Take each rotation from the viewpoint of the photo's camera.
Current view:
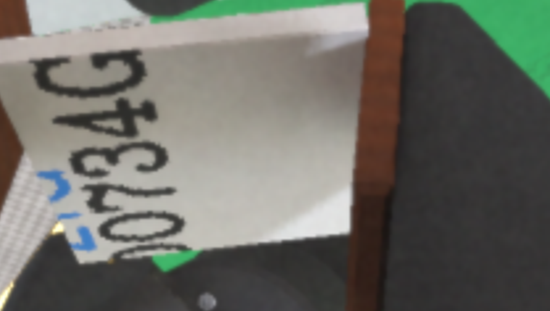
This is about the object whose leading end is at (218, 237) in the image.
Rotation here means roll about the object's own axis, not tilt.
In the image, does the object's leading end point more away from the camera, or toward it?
Away

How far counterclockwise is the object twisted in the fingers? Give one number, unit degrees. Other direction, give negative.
12

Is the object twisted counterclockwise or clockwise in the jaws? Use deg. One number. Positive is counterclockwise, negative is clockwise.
12
